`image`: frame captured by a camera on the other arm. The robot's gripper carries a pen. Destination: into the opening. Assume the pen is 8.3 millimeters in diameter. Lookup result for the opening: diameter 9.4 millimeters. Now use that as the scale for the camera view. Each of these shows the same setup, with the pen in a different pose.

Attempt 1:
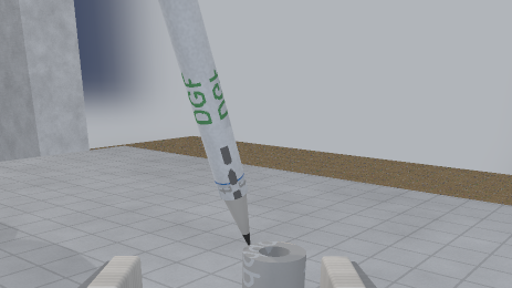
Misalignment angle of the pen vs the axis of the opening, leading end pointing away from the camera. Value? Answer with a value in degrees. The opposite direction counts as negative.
20

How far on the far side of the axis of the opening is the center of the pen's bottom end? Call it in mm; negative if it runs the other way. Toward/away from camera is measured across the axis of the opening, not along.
2.4

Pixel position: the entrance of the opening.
[274, 251]

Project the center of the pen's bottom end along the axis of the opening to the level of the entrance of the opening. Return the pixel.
[249, 248]

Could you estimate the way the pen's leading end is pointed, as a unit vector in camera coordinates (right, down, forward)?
[0.23, 0.72, 0.65]

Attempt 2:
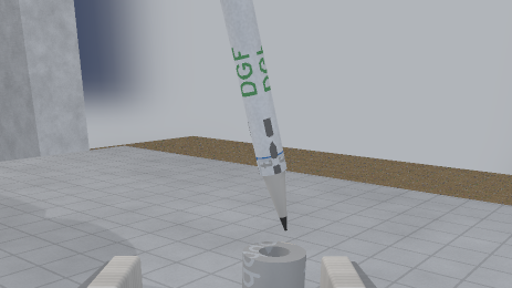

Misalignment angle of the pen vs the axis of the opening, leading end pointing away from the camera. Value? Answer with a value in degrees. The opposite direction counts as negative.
5

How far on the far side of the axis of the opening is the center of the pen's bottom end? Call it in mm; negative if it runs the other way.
9.3

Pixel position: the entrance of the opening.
[274, 251]

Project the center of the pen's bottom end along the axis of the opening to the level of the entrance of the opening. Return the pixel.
[285, 242]

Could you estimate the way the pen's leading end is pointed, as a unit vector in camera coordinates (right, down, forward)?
[0.23, 0.87, 0.43]

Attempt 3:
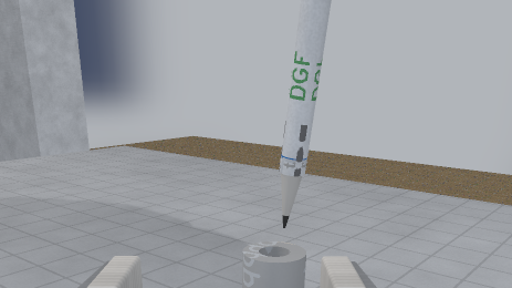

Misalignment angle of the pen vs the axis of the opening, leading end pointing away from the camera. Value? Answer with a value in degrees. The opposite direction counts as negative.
6

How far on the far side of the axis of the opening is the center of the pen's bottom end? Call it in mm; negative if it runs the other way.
20.5

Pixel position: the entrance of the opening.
[274, 251]

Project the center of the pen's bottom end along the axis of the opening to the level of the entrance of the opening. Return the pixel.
[284, 231]

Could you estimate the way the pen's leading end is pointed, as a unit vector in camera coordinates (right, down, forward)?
[-0.09, 0.87, 0.49]

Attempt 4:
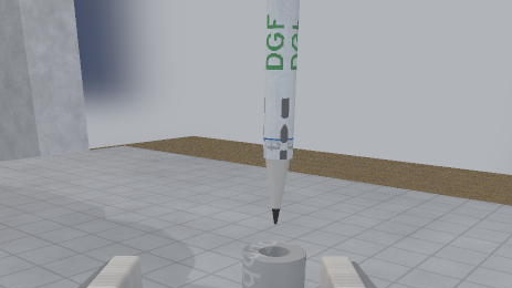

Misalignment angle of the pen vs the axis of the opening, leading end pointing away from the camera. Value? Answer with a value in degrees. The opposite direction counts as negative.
0

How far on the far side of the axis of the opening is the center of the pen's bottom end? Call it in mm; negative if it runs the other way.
0.0

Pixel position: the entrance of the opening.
[274, 251]

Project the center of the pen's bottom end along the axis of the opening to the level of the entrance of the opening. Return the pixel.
[274, 251]

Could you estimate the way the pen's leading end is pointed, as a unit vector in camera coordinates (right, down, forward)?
[-0.01, 0.92, 0.38]

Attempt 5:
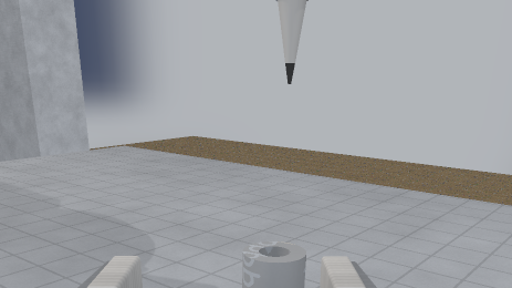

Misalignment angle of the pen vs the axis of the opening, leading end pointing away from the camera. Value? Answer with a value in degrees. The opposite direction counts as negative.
-7

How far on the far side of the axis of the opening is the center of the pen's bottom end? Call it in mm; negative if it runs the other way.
-6.4

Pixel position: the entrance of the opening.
[274, 251]

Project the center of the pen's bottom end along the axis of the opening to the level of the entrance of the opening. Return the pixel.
[282, 259]

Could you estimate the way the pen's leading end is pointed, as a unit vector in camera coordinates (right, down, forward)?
[-0.01, 0.96, 0.27]
